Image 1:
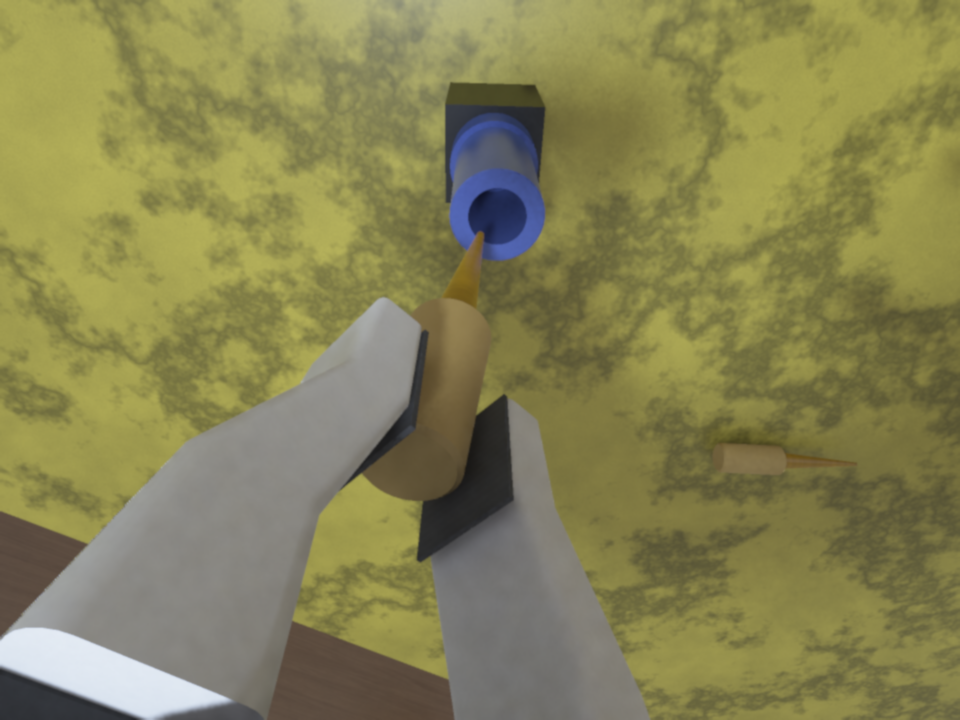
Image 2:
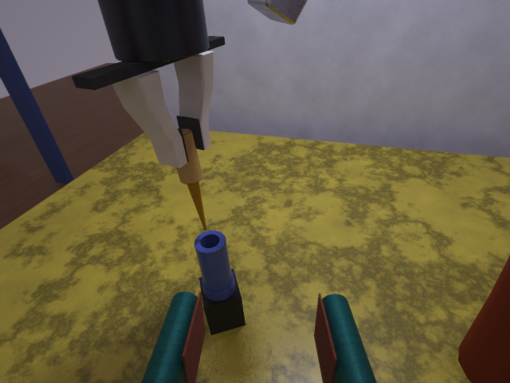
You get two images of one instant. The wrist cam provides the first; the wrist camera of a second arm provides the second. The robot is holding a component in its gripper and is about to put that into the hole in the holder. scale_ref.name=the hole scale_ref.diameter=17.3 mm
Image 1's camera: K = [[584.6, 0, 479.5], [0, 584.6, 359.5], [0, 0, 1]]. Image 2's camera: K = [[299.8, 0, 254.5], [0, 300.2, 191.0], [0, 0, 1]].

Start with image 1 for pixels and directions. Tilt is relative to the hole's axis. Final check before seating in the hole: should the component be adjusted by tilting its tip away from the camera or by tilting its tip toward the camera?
It should be adjusted by tilting its tip 2° away from the camera.
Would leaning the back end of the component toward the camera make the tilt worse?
No
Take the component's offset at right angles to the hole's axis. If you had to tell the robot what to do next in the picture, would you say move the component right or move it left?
I'd say move it right.
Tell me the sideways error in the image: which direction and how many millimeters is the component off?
Left, 5.0 mm
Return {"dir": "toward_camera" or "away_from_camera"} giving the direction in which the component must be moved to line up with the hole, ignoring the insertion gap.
{"dir": "toward_camera"}
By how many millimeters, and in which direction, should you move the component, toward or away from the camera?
1.4 mm toward the camera
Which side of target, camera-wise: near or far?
Far.
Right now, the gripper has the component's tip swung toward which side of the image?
Right
